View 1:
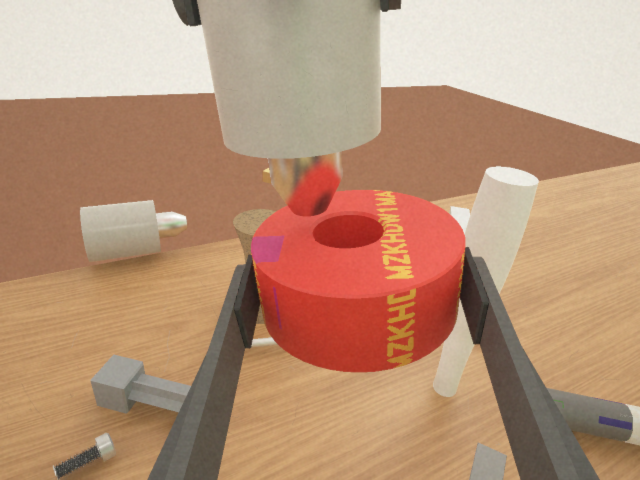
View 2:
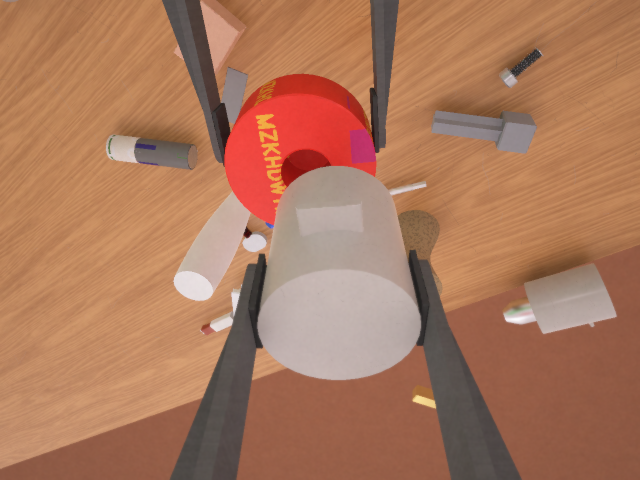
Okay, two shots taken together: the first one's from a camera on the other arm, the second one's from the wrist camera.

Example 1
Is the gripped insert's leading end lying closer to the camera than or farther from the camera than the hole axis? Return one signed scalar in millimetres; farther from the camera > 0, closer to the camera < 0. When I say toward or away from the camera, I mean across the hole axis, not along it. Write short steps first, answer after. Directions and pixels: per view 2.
View 2: tip at (335, 186), hole at (306, 174)
View 1: tip at (309, 208), hole at (347, 228)
Let g be the gap along the axis, d the offset away from view 2's camera, and s the offset to the right in view 2
s ≈ 12.5 mm
In view 2 it looks 4.1 mm out along the axis: 0.48 g + 0.88 d - 0.06 s = 4.1
In view 1 it looks 7.1 mm out along the axis: 0.88 g + 0.47 d + 0.07 s = 7.1
Solving: g = 5.8 mm, d = 2.3 mm
Answer: 2.3
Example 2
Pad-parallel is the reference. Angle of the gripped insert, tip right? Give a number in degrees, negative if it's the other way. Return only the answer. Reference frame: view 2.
0
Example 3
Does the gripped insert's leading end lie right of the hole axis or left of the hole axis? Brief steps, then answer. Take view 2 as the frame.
Tip at (335, 186), hole at (306, 174)
Gap along the axis ≈ 5.7 mm
Pushed straight in, it lands at (334, 180)
Its miss has a component of 28.5 px right
Scale that way ≈ 2.28 px/mm
Offset = 28.5 / 2.28 = 12.5 mm
Answer: right
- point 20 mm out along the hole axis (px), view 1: (345, 168)
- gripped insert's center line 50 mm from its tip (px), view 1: (293, 38)
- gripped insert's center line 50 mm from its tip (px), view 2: (337, 261)
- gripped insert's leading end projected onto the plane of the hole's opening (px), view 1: (311, 223)
